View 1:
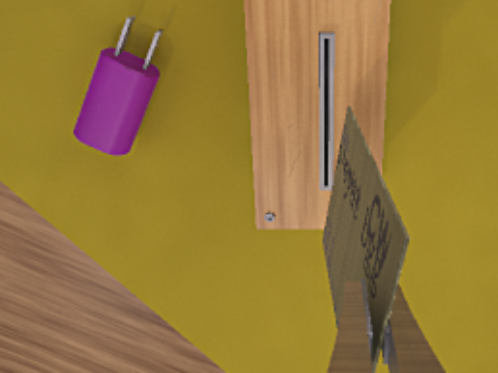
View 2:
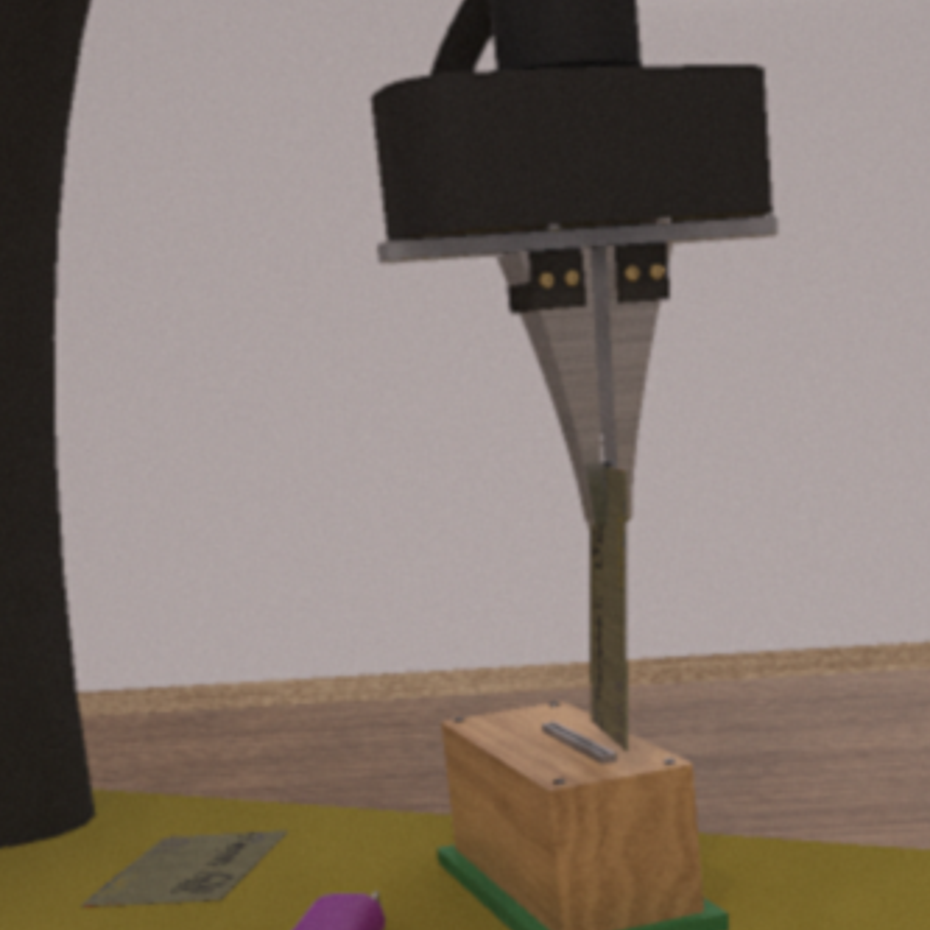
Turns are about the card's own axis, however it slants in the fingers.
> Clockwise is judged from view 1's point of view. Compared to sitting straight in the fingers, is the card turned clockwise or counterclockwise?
Clockwise

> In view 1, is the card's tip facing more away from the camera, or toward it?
Away
